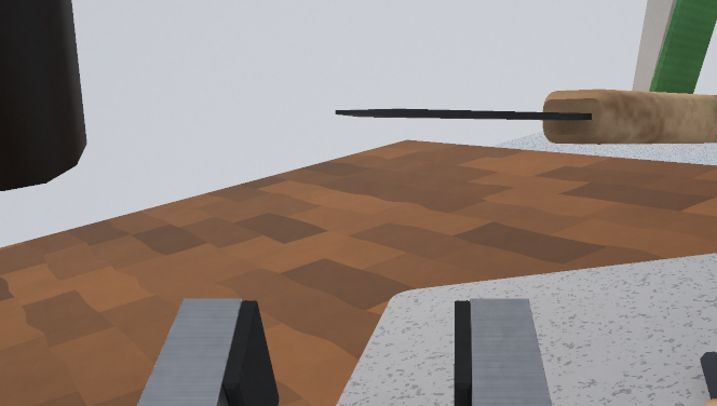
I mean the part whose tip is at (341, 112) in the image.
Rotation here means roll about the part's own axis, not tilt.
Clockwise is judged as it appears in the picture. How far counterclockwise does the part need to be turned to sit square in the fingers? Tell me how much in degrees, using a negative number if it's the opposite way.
-16
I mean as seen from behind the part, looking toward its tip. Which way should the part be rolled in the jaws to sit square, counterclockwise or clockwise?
Counterclockwise
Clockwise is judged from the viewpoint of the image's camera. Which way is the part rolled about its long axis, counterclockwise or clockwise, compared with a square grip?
Counterclockwise
